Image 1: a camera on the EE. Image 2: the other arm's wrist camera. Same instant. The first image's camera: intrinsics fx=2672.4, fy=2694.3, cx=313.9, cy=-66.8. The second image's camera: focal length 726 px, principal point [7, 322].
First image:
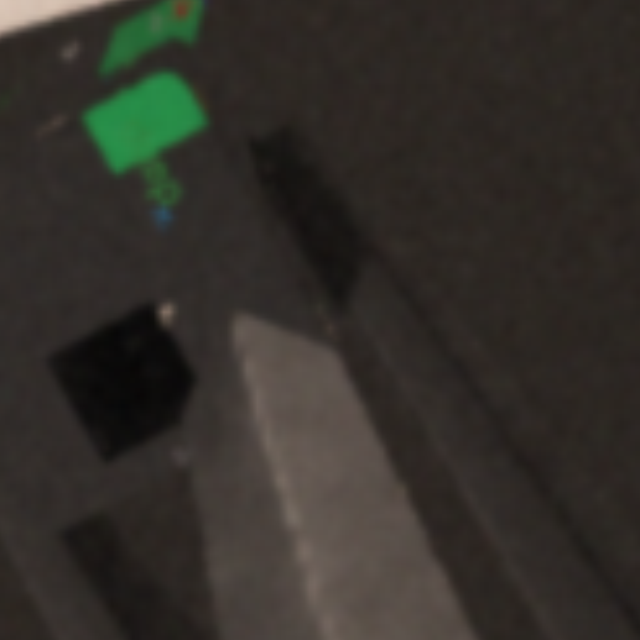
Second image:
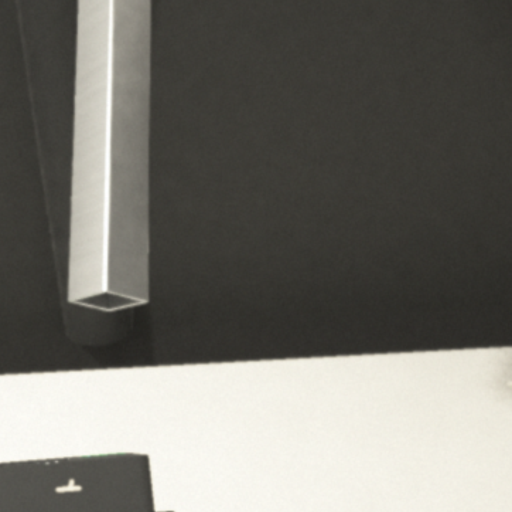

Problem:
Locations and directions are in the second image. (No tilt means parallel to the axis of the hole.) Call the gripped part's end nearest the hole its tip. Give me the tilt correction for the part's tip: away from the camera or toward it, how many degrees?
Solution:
Away from the camera, 3.6°
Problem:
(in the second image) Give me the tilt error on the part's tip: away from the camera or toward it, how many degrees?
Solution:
Toward the camera, 3.6°
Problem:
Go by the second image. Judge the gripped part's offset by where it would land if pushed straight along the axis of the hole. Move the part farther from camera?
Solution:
No
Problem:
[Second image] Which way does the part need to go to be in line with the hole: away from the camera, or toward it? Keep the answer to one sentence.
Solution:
It needs to go toward the camera.
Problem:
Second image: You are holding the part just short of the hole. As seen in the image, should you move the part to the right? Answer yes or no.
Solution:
No
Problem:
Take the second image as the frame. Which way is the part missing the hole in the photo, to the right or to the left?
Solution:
It's missing it to the right.
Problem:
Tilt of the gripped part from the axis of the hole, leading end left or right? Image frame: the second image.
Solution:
left
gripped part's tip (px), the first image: [260, 388]
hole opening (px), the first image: [128, 382]
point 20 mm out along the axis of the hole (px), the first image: [112, 457]
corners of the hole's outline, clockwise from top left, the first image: [42, 358], [152, 299], [213, 406], [104, 465]
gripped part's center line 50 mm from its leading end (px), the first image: [313, 553]
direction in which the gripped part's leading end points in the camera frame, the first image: [-0.09, -0.04, 1.00]
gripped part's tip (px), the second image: [107, 301]
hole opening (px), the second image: [34, 462]
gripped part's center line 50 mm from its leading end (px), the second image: [113, 40]
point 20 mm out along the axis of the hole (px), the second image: [24, 342]
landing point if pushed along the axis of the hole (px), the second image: [123, 455]
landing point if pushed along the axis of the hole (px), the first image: [266, 297]
